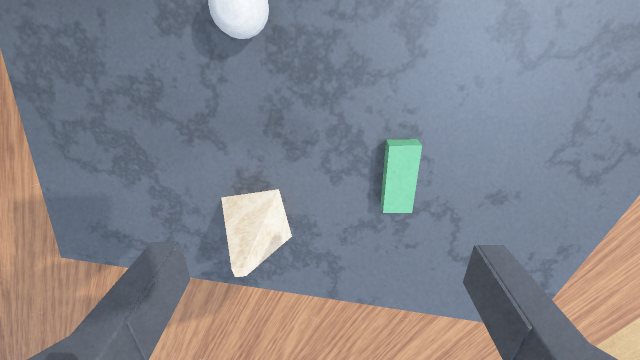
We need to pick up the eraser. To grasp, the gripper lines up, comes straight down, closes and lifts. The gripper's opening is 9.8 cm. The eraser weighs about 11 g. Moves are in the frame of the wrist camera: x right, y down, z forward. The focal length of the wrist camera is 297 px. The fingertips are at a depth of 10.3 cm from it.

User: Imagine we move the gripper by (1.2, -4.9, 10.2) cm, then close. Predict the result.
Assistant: A finger hits the eraser on the way in.

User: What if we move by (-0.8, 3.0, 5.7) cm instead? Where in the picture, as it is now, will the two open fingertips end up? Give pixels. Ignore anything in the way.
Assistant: (219, 287) and (400, 289)

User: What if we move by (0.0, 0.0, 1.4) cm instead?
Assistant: (202, 251) and (449, 253)

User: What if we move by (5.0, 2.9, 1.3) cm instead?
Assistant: (328, 326) and (581, 330)

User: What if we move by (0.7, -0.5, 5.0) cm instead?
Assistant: (243, 226) and (433, 227)

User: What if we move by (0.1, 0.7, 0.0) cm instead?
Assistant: (189, 281) and (471, 284)

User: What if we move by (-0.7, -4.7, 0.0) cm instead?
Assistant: (165, 128) and (447, 129)

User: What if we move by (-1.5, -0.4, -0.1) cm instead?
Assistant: (142, 250) and (426, 252)
